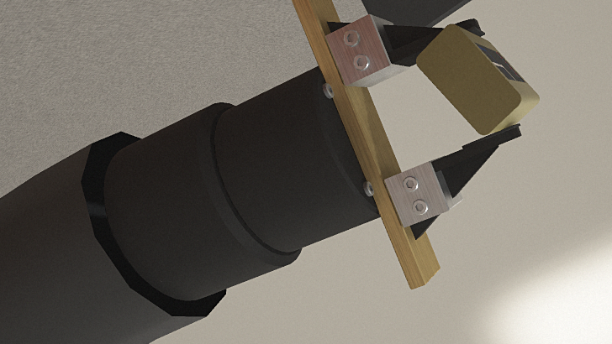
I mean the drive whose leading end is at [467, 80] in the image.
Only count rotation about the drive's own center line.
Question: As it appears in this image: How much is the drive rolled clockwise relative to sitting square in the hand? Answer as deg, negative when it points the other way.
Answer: -21
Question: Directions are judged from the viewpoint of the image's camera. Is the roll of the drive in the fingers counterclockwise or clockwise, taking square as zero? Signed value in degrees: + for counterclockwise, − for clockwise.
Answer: 21
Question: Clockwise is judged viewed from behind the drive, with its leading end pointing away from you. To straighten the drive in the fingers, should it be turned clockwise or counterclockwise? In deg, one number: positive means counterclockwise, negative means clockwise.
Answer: 21
